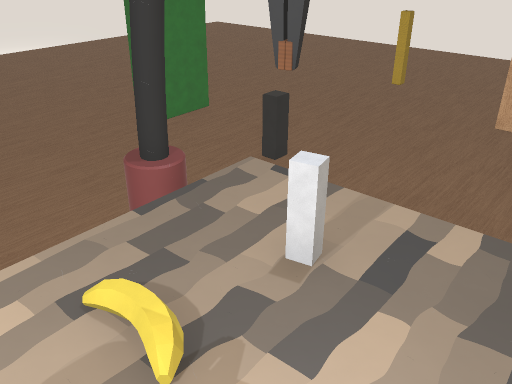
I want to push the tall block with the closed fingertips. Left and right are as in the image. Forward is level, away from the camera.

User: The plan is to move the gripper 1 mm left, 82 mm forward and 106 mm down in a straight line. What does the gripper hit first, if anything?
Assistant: Nothing
